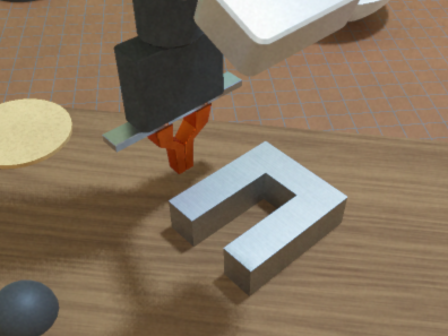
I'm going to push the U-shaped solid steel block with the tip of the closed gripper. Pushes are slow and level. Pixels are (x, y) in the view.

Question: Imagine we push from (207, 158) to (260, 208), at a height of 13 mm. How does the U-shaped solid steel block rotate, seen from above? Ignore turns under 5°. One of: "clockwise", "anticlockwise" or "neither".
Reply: neither
